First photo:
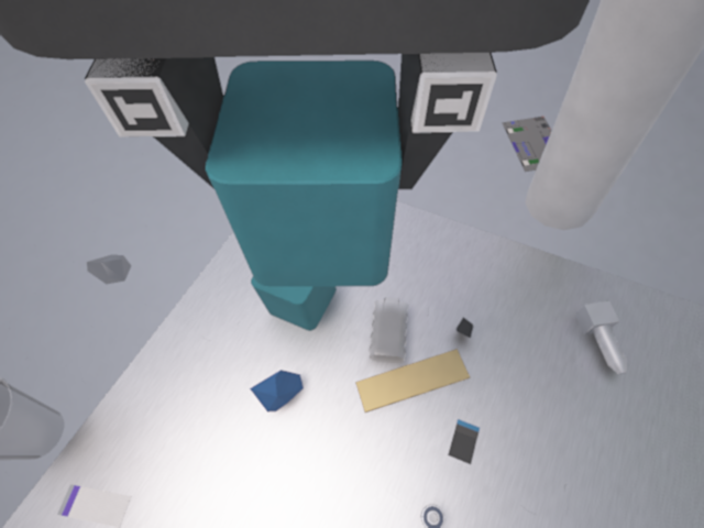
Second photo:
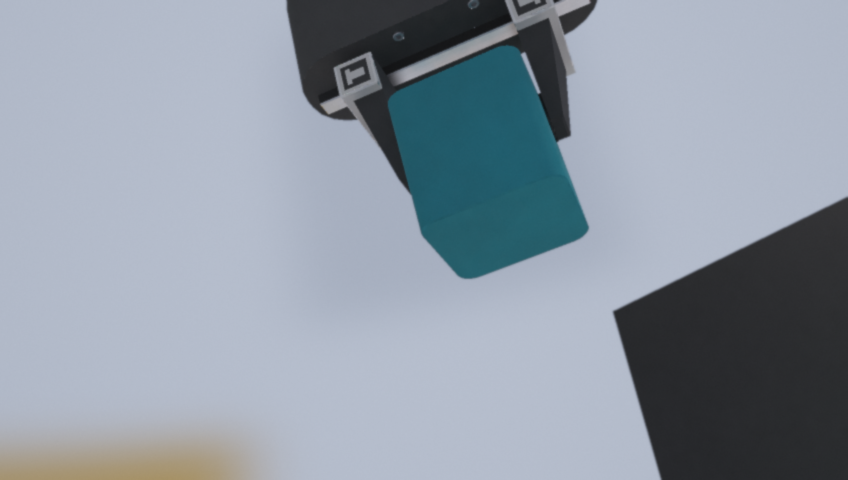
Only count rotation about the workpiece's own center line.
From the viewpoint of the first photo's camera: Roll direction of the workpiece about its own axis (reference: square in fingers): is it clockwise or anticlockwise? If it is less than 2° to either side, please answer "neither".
neither

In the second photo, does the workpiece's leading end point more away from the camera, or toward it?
Toward
